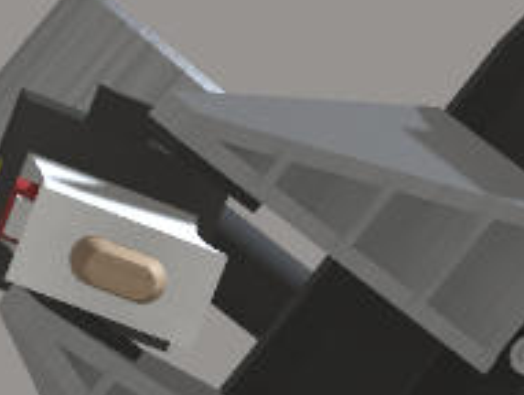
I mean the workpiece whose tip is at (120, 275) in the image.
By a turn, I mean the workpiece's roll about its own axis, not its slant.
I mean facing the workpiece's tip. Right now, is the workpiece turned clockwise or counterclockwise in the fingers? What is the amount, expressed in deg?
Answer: Counterclockwise, 17°

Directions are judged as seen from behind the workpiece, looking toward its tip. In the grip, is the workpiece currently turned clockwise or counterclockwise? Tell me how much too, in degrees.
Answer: Clockwise, 17°

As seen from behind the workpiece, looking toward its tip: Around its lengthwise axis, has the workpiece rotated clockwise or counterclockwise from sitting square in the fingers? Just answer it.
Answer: Clockwise

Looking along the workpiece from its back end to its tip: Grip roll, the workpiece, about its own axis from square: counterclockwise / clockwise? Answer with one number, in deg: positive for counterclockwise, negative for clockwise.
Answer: -17
